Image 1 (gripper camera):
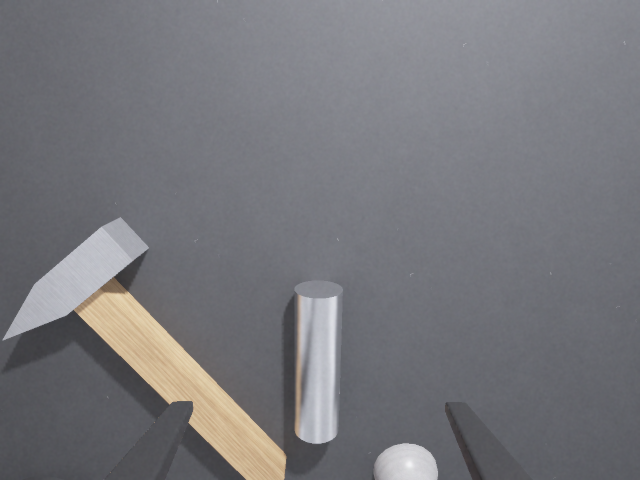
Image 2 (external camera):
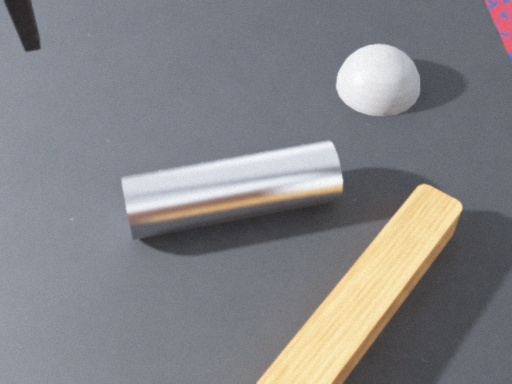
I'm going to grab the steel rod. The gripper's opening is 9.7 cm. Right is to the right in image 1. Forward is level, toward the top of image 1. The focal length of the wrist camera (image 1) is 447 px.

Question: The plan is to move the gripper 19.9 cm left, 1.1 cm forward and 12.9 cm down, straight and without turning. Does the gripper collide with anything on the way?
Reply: No.

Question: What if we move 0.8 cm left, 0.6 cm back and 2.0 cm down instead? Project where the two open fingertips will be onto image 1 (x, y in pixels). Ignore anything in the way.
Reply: [187, 388] and [412, 388]

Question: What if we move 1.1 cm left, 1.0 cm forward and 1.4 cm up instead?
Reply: [149, 407] and [427, 407]

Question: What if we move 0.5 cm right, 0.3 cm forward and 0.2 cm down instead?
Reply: [206, 396] and [456, 396]

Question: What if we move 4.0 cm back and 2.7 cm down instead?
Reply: [215, 444] and [423, 444]

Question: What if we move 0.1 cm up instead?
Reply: [192, 406] and [445, 407]

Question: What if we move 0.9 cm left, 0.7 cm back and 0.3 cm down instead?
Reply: [173, 416] and [418, 416]

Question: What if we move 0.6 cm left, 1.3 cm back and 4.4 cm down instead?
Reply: [207, 373] and [406, 374]
